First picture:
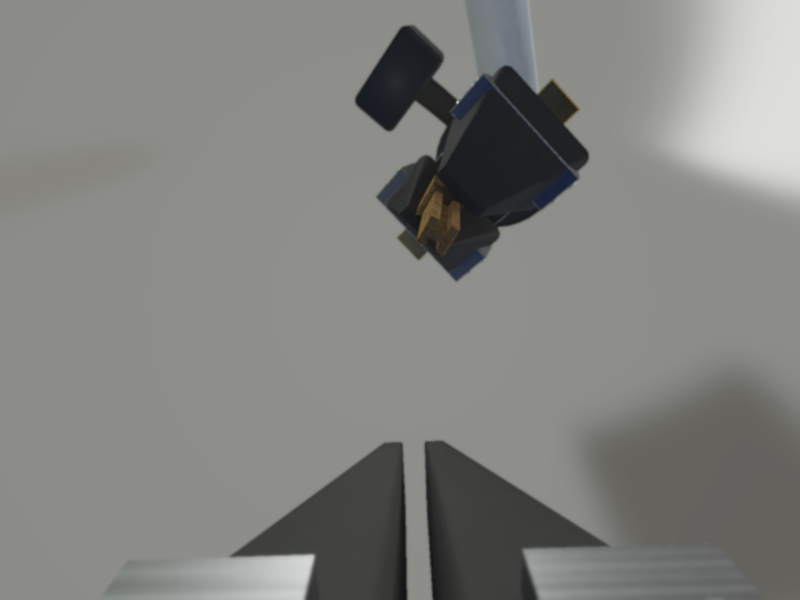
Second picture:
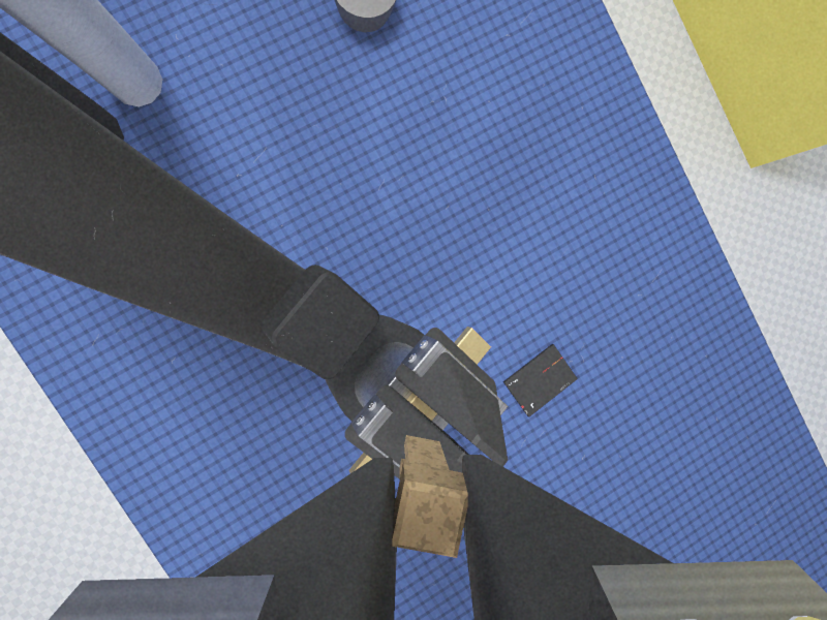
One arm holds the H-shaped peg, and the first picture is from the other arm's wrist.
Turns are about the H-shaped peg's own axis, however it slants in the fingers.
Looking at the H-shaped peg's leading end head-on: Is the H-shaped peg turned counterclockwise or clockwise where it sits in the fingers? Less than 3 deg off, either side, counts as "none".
Counterclockwise

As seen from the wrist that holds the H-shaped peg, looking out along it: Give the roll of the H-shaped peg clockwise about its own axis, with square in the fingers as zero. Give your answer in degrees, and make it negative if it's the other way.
14
